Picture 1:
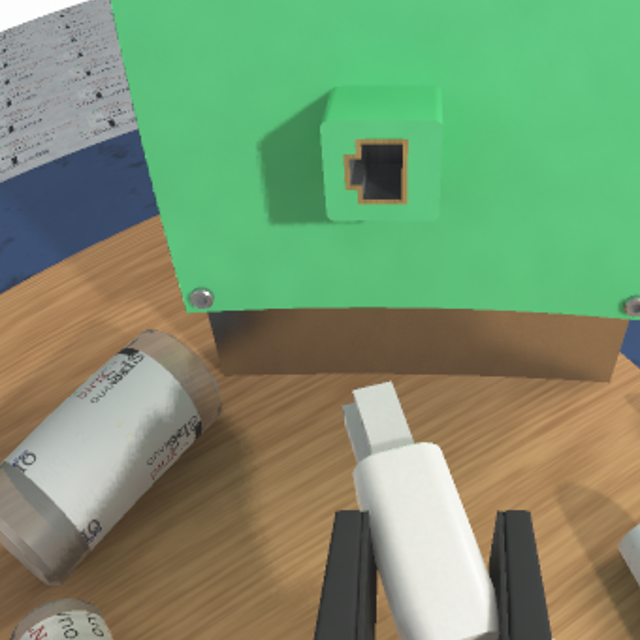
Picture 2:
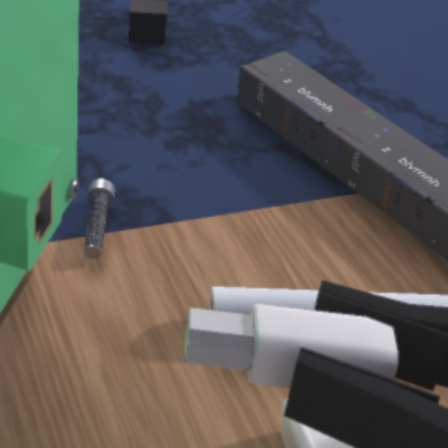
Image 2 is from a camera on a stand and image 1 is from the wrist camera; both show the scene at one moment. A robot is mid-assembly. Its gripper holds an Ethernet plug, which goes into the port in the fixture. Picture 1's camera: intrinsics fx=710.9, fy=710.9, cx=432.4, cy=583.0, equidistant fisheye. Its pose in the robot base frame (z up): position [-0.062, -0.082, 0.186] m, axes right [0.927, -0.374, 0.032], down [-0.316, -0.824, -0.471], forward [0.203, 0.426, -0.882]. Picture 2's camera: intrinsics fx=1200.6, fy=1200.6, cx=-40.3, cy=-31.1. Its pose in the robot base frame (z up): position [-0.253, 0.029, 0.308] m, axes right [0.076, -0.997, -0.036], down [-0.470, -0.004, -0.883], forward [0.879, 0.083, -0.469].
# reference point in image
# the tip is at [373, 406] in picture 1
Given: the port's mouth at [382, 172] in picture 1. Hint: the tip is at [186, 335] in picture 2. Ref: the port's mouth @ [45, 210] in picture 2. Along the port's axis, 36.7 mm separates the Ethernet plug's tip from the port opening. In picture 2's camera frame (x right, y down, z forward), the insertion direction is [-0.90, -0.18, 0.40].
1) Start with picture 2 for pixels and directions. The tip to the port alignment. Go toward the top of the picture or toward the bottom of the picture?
Up
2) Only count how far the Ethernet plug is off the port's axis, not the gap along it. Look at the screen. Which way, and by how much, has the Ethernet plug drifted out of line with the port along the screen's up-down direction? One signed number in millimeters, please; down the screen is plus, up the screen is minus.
+19 mm
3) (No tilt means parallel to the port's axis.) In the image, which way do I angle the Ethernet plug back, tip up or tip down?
Tip up
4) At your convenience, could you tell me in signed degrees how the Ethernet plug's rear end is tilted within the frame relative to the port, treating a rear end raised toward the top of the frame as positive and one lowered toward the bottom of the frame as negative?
+10°
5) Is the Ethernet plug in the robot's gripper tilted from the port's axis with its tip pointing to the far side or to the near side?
Near side
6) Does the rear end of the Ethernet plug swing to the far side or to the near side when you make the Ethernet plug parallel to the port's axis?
Near side
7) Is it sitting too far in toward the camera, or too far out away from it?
Too far out away from it
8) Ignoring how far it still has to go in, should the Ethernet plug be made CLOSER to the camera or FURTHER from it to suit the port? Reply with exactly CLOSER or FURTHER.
CLOSER
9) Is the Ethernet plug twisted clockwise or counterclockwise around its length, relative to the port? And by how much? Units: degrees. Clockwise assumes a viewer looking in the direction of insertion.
Counterclockwise, 2°
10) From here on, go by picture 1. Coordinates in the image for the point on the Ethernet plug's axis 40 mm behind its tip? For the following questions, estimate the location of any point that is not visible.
[444, 612]
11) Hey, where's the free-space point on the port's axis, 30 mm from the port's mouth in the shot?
[372, 264]
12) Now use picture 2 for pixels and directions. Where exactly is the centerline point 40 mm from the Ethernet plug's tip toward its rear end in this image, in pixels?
[359, 356]
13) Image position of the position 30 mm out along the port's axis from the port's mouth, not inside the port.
[165, 244]
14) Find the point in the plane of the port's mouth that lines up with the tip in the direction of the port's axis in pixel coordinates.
[45, 291]
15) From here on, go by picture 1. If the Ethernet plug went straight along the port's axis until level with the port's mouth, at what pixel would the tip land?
[383, 278]
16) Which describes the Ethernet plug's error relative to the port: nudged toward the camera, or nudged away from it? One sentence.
It's nudged away from the camera.
